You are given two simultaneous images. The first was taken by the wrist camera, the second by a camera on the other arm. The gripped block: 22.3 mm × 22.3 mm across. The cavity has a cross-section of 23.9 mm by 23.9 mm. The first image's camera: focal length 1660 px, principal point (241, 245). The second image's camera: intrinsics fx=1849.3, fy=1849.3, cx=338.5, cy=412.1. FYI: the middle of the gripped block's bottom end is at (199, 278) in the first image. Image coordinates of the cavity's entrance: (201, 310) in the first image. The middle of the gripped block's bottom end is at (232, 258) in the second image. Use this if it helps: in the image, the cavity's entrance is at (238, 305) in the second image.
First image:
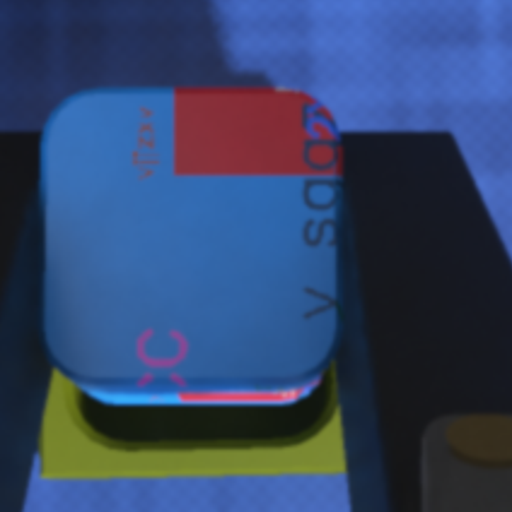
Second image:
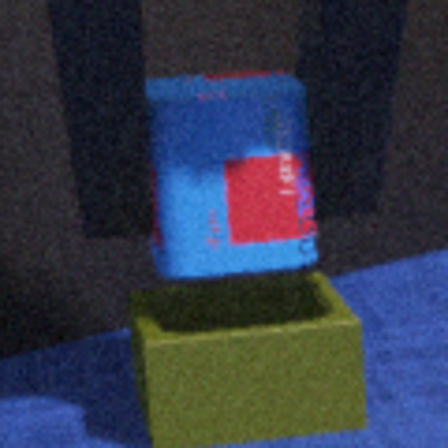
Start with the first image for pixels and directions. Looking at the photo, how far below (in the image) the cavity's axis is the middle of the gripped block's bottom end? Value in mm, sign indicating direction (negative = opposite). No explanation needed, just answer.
-2.1
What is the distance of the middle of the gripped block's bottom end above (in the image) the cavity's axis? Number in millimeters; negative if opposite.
+2.1
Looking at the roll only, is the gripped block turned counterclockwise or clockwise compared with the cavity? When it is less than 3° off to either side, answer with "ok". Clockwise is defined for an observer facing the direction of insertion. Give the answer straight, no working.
ok
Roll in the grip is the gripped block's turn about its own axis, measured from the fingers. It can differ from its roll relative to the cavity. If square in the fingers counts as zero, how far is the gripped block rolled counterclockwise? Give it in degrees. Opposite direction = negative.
0
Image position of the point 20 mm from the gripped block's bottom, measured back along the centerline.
(192, 243)
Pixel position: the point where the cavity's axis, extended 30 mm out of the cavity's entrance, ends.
(191, 264)
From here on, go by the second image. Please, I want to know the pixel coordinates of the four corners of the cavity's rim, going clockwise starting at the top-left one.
(148, 294), (306, 278), (335, 316), (163, 335)
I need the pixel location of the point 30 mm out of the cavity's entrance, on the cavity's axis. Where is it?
(222, 95)
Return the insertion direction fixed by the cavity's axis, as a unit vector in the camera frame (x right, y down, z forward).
[0.06, 0.95, 0.31]
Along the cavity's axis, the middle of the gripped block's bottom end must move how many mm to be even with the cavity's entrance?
6.5 mm
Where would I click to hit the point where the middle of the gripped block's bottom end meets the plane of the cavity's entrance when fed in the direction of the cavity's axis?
(236, 301)
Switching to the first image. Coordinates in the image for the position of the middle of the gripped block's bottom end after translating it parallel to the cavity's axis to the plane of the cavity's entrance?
(200, 287)
